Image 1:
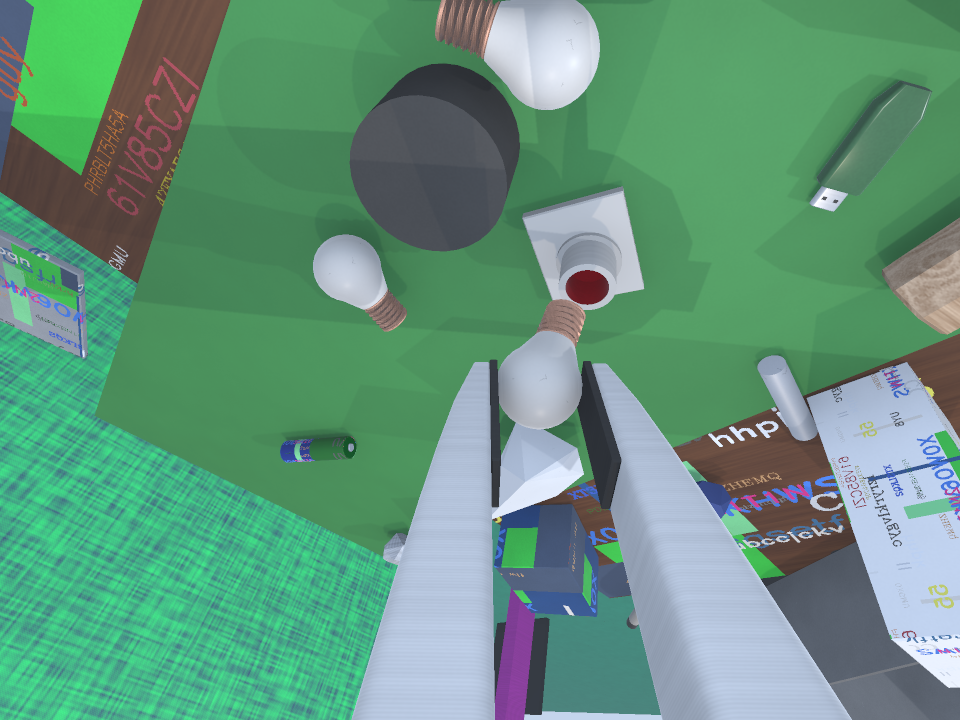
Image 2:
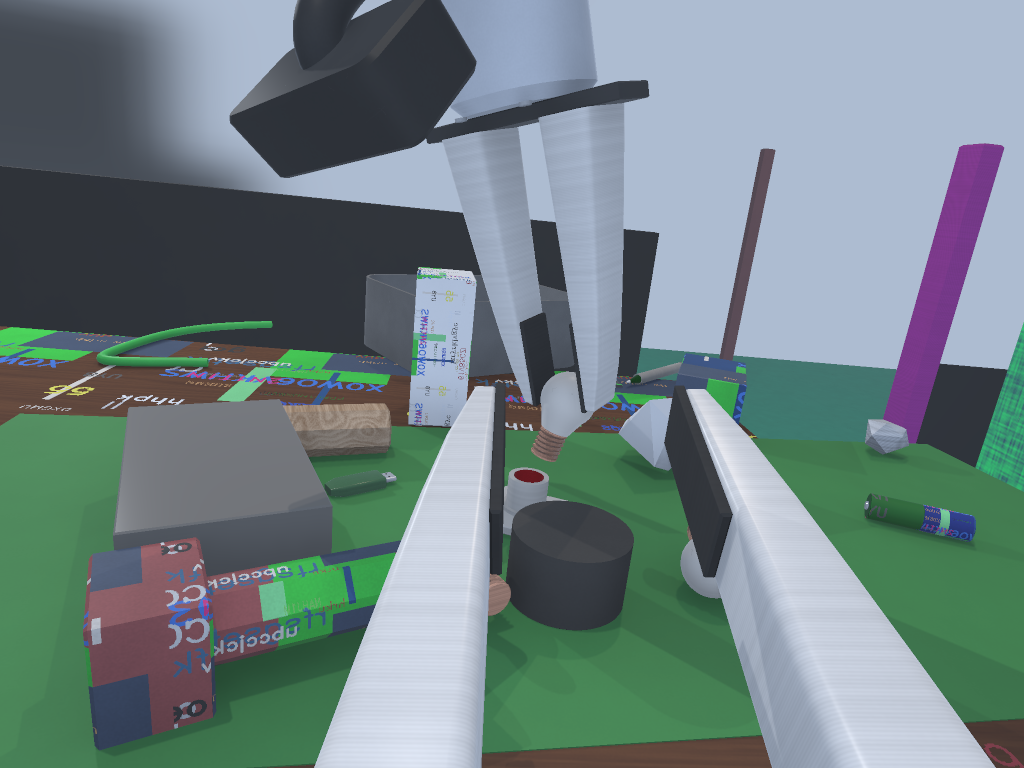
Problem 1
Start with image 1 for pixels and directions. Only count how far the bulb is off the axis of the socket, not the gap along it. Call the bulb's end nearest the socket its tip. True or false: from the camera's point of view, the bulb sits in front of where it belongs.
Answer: False
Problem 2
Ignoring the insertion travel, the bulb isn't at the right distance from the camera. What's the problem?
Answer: It's too far from the camera.
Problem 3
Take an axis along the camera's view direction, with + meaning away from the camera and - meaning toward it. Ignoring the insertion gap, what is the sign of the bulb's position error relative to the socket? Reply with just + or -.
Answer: +
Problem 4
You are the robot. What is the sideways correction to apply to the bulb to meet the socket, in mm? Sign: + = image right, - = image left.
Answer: +6 mm
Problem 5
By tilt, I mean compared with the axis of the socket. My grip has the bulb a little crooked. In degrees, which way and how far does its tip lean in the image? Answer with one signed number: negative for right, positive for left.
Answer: -12°
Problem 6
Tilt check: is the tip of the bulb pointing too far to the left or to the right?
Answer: right
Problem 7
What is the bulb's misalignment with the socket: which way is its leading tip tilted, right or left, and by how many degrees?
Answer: Right, 12 degrees
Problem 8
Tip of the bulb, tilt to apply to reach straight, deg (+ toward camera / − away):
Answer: -12°
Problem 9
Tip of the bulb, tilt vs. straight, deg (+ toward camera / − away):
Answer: 12°
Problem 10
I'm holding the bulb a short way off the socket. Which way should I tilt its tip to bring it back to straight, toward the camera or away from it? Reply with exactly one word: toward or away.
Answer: away
